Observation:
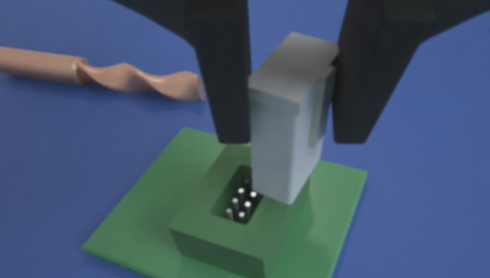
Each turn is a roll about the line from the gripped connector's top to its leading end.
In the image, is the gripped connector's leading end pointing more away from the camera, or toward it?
away
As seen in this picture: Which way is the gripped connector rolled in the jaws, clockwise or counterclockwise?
clockwise
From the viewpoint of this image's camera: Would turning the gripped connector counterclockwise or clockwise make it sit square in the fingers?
counterclockwise
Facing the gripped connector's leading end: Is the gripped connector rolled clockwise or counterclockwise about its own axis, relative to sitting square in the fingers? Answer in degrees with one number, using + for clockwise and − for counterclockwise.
-27.7
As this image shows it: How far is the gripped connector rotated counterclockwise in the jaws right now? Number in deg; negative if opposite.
-27.7
